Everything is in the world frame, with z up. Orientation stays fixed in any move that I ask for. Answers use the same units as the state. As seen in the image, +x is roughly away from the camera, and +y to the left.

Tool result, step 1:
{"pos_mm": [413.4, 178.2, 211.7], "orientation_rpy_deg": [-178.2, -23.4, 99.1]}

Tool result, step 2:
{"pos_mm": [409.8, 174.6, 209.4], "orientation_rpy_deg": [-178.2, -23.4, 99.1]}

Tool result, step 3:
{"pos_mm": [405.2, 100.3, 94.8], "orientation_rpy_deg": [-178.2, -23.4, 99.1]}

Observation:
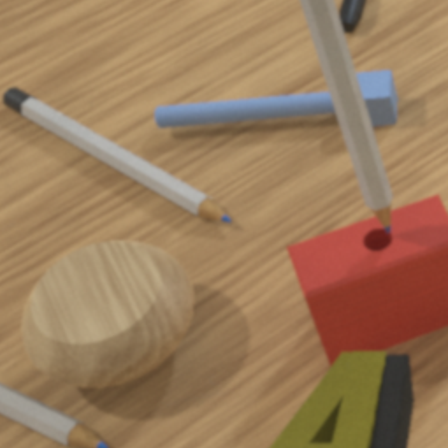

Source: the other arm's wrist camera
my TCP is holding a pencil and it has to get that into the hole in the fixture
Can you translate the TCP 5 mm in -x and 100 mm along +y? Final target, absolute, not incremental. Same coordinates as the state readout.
[400.2, 200.3, 94.8]
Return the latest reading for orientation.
[-178.2, -23.4, 99.1]
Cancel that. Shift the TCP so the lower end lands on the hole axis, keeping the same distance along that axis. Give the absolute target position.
[404.3, 103.6, 94.8]
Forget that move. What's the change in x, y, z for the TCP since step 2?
[-4.6, -74.3, -114.6]
